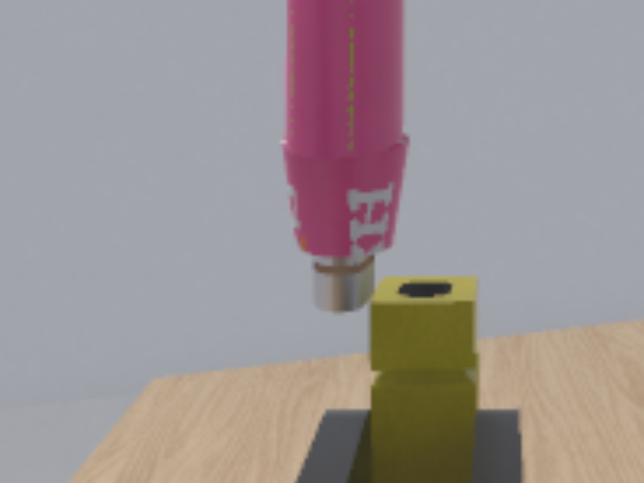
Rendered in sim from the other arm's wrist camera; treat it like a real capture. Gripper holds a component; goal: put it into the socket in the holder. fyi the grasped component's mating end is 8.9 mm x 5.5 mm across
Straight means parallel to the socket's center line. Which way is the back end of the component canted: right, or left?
It's canted right.

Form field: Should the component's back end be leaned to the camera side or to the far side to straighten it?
The back end should be leaned 7° to the far side.

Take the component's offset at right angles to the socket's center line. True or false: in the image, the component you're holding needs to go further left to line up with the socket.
False

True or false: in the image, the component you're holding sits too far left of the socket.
True

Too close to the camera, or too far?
Too close.

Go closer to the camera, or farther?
Farther.
